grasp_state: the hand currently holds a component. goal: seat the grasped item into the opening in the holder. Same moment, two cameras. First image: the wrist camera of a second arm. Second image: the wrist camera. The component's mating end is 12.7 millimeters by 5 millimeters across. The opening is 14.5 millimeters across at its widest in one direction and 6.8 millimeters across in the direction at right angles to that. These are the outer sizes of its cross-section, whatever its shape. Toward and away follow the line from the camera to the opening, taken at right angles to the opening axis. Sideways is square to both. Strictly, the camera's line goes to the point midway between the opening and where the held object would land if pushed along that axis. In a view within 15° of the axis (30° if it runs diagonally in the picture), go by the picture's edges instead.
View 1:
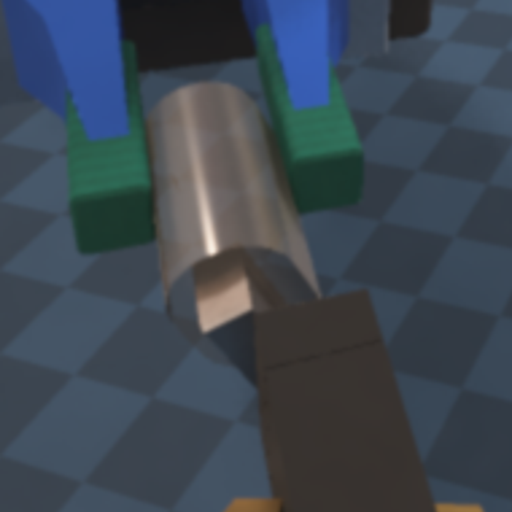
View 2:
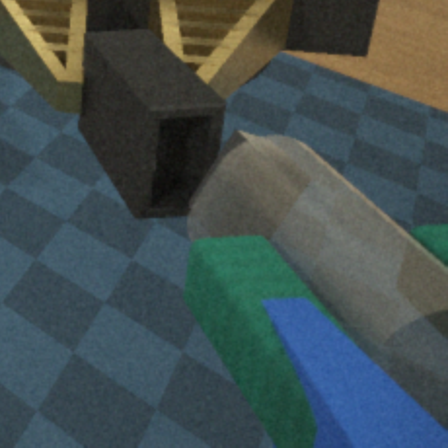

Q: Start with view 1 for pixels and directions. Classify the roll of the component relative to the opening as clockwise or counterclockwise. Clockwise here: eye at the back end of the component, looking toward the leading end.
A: Clockwise
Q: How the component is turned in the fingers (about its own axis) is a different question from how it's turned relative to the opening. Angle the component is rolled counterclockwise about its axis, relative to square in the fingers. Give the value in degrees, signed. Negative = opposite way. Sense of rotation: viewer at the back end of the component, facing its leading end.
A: -22.9
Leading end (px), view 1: [256, 352]
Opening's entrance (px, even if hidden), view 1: [311, 360]
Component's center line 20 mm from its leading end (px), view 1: [228, 210]
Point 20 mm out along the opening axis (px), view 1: [277, 217]
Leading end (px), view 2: [226, 171]
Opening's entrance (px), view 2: [180, 164]
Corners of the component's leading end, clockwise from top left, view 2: [234, 129], [266, 139], [219, 212], [188, 202]
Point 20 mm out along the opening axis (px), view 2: [269, 273]
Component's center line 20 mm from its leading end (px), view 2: [330, 286]
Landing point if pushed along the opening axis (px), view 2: [217, 161]
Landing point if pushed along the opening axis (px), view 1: [260, 372]
